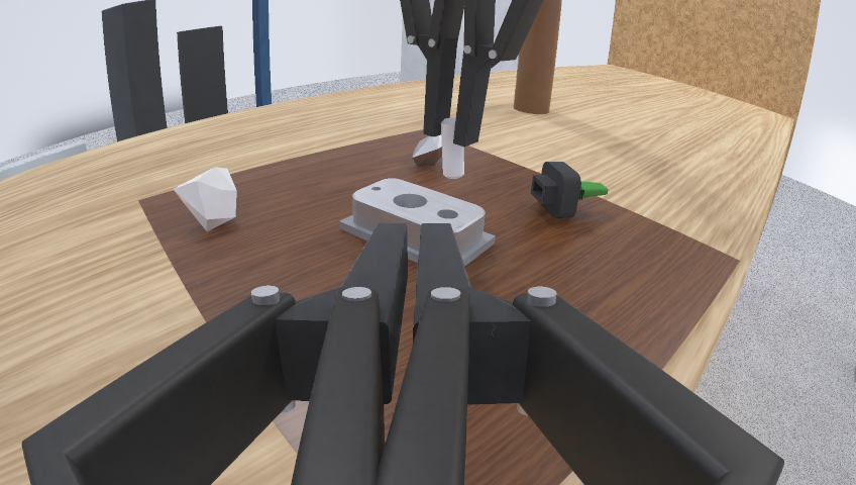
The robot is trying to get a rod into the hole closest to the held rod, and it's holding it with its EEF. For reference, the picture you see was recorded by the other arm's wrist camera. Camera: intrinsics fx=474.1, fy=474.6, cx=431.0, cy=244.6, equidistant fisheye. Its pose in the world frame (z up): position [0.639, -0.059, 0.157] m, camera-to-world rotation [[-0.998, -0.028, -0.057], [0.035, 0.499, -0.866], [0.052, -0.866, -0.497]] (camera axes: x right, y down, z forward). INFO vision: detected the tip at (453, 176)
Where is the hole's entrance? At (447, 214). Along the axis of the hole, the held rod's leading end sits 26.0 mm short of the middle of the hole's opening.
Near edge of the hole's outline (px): (447, 218)
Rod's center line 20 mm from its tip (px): (452, 144)
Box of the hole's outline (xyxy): [437, 209, 458, 218]
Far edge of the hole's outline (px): (448, 209)
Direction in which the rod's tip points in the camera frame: [0.05, 0.90, 0.43]
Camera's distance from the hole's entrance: 30.0 cm
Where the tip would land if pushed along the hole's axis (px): (450, 215)
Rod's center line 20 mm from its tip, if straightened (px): (456, 145)
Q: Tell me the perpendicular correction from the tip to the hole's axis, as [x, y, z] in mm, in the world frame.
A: [2.0, -1.2, 0.0]
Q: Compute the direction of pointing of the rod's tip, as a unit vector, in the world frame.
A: [-0.10, 0.08, -0.99]
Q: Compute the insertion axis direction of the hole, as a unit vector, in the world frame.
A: [0.00, 0.00, -1.00]
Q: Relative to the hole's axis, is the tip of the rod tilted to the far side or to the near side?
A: Near side
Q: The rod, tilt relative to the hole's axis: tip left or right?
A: Right
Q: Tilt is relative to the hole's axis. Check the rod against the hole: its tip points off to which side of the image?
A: Right
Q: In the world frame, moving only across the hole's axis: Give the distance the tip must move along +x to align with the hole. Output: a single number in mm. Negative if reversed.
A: 2.0
